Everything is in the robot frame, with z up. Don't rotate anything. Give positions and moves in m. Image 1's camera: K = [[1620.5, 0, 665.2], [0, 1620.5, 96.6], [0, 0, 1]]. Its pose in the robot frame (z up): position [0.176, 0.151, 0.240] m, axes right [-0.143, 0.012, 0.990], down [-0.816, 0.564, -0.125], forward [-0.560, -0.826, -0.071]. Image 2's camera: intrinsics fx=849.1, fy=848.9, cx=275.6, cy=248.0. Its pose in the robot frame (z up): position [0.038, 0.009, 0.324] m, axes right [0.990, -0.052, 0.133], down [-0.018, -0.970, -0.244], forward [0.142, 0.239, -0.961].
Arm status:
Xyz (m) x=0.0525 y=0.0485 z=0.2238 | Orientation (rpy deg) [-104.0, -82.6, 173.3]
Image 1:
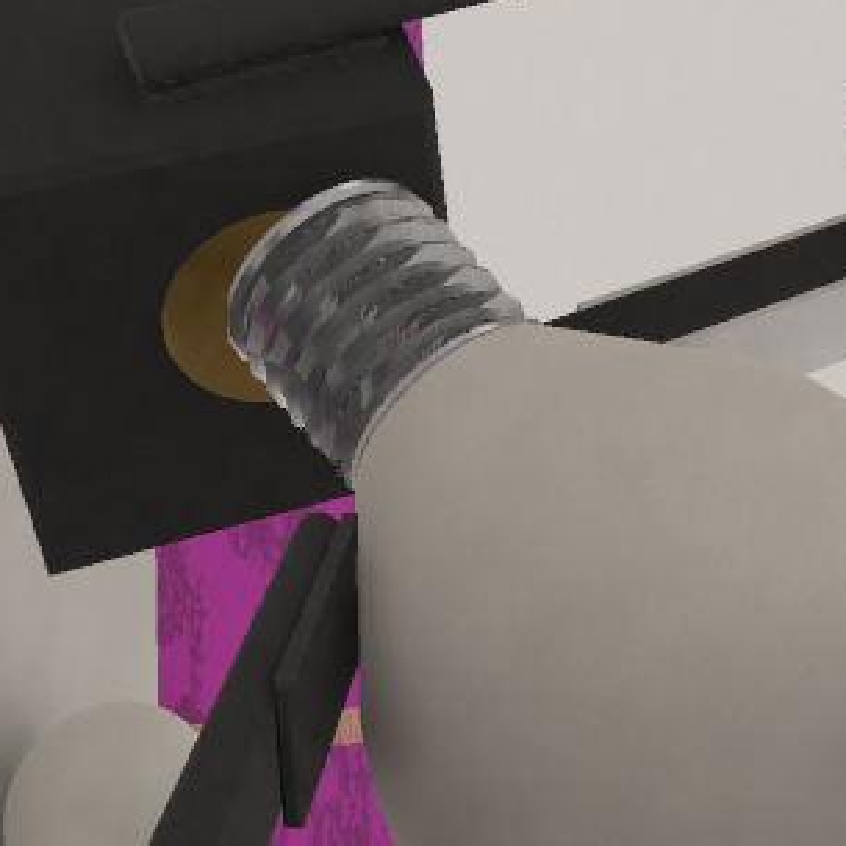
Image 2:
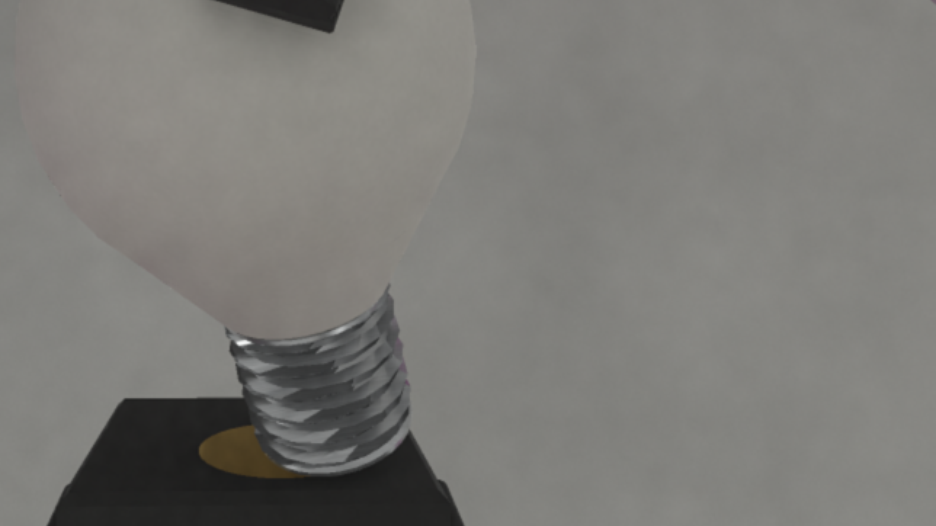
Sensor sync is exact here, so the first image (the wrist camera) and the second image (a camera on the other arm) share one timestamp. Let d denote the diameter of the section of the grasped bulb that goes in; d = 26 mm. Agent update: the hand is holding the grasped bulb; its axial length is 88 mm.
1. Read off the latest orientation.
[-104.0, -82.6, 173.3]
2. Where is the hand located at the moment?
x=0.0525 y=0.0485 z=0.2238
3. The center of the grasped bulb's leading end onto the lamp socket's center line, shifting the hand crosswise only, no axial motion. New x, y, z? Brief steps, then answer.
Now at x=0.0525 y=0.0485 z=0.2238
Move by x=-0.0081 y=0.0019 z=-0.0053
x: 0.0525 - 0.0081 = 0.0444
y: 0.0485 + 0.0019 = 0.0504
z: 0.2238 - 0.0053 = 0.2185
So: x=0.0444 y=0.0504 z=0.2185
